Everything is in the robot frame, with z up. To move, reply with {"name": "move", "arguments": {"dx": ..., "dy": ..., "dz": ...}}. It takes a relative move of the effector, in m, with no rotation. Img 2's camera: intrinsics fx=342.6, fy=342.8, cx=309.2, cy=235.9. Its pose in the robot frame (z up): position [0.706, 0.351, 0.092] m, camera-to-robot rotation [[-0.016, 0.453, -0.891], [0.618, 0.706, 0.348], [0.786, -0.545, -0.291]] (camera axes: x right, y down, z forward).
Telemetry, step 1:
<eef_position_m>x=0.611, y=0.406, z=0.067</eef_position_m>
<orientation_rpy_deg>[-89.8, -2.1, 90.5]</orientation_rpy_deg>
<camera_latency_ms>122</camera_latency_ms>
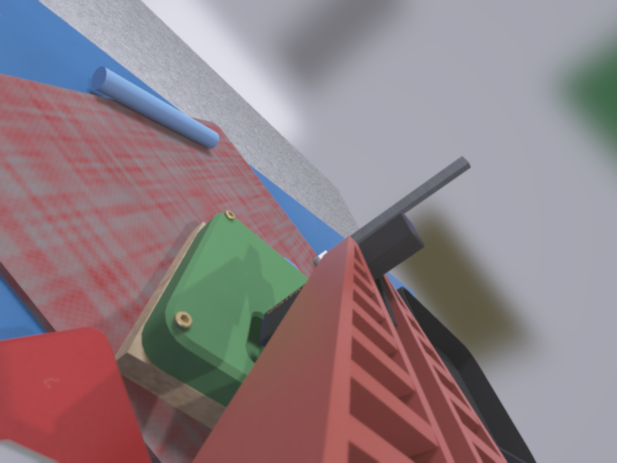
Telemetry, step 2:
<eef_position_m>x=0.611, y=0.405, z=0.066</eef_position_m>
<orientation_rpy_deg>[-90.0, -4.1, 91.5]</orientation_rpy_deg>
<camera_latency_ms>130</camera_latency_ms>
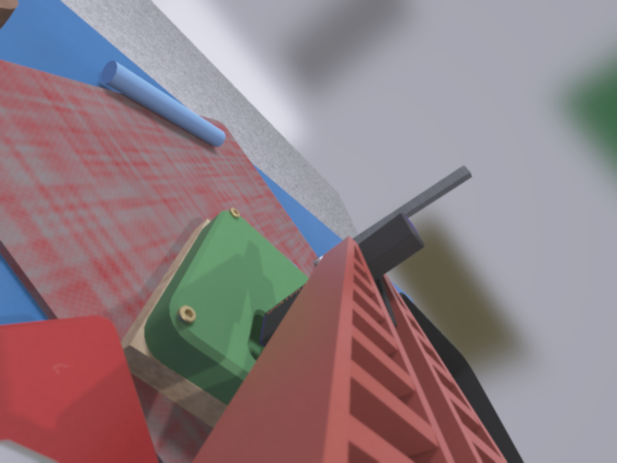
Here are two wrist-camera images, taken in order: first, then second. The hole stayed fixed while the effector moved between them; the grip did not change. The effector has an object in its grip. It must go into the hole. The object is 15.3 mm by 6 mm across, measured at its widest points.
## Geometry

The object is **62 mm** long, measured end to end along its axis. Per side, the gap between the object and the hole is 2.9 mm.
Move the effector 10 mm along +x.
{"name": "move", "arguments": {"dx": 0.010, "dy": 0.000, "dz": 0.000}}
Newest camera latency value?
130 ms
